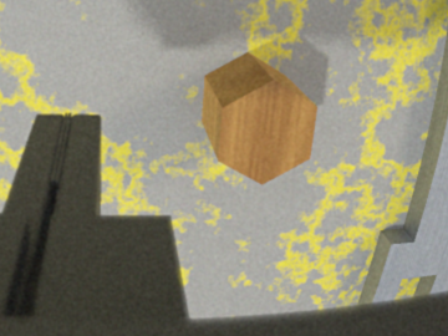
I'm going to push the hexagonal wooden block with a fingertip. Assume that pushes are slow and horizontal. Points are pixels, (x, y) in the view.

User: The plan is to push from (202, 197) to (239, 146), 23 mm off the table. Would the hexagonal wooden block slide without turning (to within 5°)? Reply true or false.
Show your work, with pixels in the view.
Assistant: In the view, it goes mostly up.
The center of mass is at (255, 115). Projected to the push's height, it's at (258, 119).
The push's line passes through the center of mass.
Pushing up, through the center of mass, slides it with almost no turn.
Answer: true
